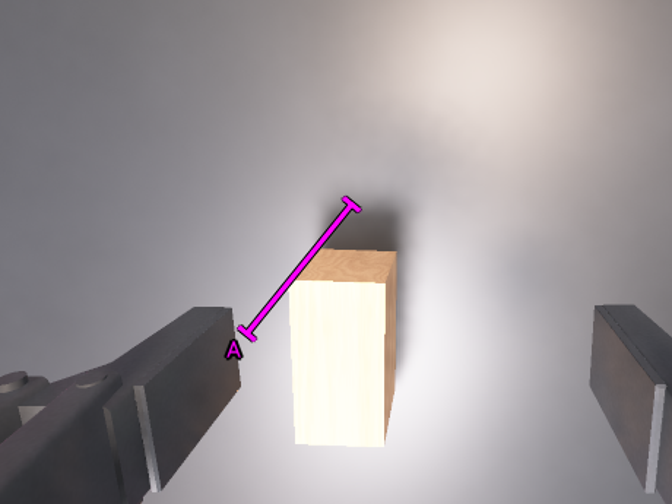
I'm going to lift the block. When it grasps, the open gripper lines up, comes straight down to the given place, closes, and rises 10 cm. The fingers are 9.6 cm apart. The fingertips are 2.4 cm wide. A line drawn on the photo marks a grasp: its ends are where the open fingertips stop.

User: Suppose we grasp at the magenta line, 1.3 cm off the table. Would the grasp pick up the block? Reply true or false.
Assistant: false
